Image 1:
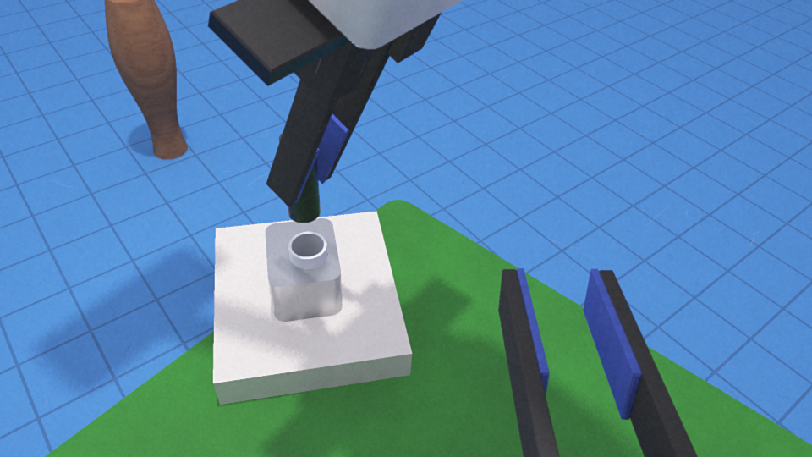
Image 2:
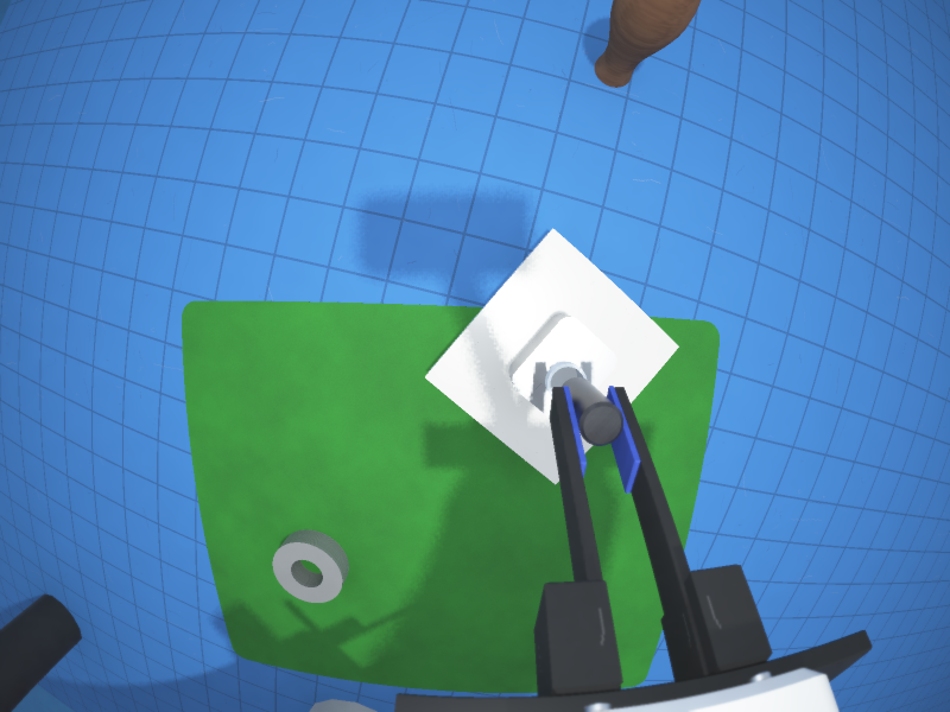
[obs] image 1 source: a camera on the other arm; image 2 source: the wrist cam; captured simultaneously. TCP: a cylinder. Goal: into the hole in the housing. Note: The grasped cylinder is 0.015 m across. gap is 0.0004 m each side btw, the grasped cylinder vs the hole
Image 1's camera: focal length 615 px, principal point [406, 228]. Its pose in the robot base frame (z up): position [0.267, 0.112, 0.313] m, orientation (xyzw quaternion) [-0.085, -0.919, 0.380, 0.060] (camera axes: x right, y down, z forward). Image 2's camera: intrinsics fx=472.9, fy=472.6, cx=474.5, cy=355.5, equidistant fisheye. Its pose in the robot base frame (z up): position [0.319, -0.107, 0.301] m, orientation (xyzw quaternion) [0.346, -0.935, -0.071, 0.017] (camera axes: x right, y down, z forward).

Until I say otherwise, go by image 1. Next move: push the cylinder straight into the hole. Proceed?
Yes. It's lined up and straight, so guide it straight in.
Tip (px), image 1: [304, 213]
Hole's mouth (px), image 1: [307, 245]
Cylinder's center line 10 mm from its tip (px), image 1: [302, 197]
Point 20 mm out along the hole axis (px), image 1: [304, 215]
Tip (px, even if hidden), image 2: [576, 394]
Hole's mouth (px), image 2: [567, 384]
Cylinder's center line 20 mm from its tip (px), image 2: [586, 406]
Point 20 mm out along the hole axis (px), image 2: [575, 394]
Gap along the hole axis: 2.1 cm
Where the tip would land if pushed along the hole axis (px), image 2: [567, 384]
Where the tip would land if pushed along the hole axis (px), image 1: [307, 245]
